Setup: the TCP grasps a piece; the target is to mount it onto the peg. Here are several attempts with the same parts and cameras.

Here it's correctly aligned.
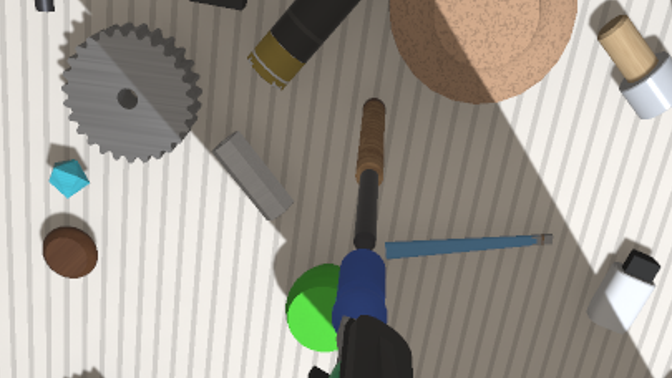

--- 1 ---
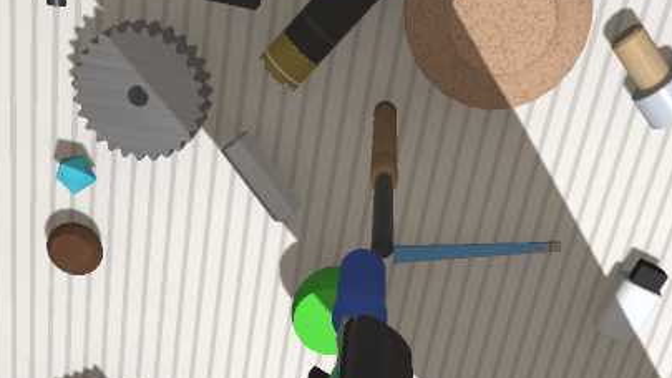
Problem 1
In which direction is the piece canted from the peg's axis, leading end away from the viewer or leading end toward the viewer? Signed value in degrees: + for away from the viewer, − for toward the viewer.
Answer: 0

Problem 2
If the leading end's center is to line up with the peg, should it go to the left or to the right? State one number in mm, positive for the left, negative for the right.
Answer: -5

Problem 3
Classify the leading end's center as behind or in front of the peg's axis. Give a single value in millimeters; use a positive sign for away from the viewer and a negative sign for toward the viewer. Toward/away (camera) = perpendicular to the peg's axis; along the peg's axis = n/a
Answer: -1

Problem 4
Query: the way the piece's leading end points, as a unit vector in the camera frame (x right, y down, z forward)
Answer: [0.00, -0.49, 0.87]

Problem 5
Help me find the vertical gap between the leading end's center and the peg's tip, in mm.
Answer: 15

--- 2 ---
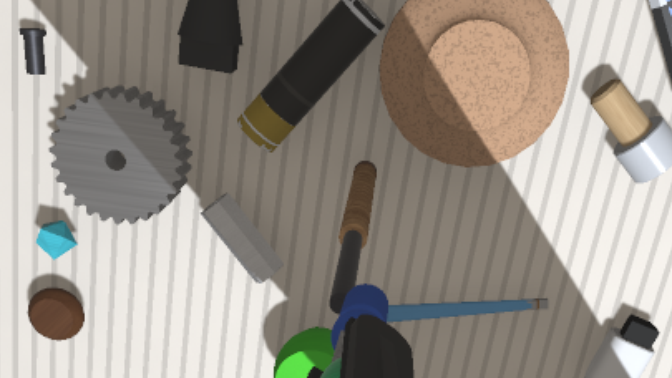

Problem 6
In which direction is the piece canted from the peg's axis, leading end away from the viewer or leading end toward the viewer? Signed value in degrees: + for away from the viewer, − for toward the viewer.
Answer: 5

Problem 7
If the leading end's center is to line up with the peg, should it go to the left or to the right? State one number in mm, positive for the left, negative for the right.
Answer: 6

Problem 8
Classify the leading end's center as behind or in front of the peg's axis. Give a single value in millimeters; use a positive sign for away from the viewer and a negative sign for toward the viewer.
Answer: -2

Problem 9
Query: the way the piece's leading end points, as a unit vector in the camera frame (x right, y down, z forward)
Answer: [0.04, -0.33, 0.94]

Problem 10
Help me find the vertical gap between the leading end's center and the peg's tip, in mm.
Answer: 2

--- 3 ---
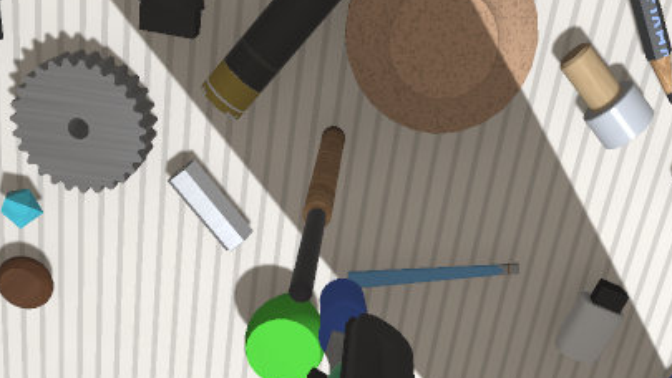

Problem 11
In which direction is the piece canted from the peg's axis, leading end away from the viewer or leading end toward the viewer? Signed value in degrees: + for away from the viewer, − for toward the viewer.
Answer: 8

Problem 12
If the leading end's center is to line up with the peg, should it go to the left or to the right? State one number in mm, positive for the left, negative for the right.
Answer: 11

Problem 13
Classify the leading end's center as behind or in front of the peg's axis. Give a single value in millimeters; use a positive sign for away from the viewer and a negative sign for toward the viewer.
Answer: -2

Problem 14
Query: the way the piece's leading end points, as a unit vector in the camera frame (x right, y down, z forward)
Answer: [-0.08, -0.37, 0.93]

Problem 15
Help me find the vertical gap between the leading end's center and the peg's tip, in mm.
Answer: 4
